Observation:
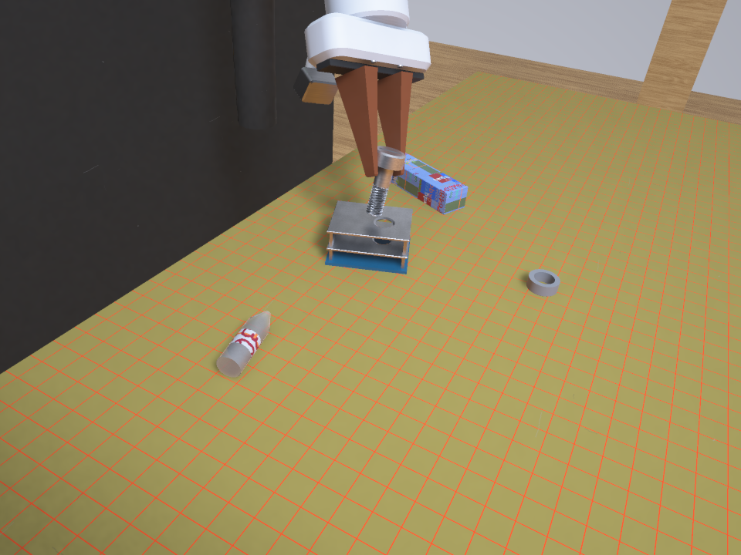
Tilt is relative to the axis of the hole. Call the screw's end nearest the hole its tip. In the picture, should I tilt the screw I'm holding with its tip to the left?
No
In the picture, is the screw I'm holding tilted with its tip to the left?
Yes
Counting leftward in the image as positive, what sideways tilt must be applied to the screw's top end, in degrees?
10°
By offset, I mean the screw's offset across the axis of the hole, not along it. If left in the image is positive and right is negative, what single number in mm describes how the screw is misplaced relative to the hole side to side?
+10.9 mm
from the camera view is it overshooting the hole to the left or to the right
to the left
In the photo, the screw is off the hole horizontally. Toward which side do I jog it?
The right side
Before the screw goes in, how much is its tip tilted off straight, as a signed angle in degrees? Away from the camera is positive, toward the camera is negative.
-9°
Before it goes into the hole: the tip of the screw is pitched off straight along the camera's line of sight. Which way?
Toward the lens
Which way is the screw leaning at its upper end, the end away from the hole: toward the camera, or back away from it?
Back away from it
